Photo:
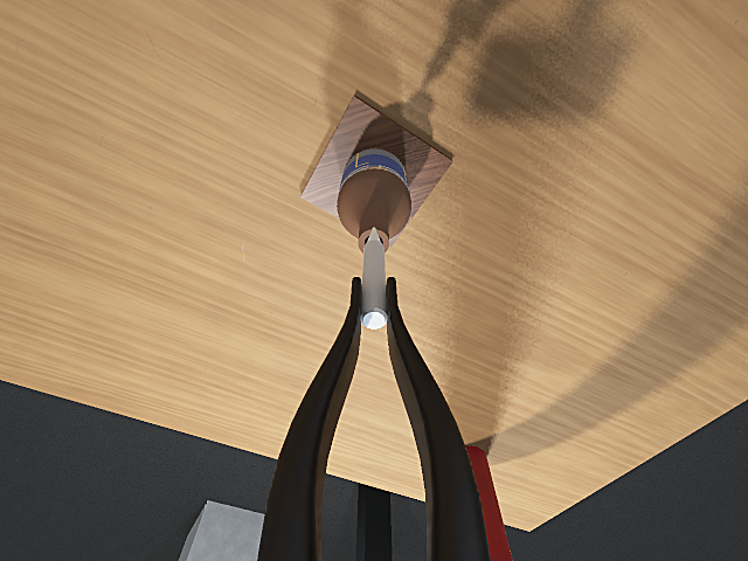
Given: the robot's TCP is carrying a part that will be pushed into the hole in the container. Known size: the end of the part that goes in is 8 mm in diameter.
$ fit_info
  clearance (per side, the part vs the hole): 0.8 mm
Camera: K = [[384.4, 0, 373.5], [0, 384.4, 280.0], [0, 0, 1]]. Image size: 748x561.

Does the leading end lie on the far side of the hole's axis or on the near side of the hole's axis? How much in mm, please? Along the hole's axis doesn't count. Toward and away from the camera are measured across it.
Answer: 8.4 mm to the near side

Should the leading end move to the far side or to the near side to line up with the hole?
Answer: Far side
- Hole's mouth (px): (373, 243)
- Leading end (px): (373, 228)
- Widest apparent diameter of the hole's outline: 19 px
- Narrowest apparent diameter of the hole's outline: 17 px
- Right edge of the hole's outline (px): (383, 243)
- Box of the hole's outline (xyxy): [364, 235, 383, 251]
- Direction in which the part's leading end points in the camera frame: [0.00, -0.54, 0.84]
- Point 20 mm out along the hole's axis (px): (373, 263)
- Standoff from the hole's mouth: 0.2 mm
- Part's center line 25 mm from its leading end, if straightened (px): (373, 253)
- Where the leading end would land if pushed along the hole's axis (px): (373, 228)
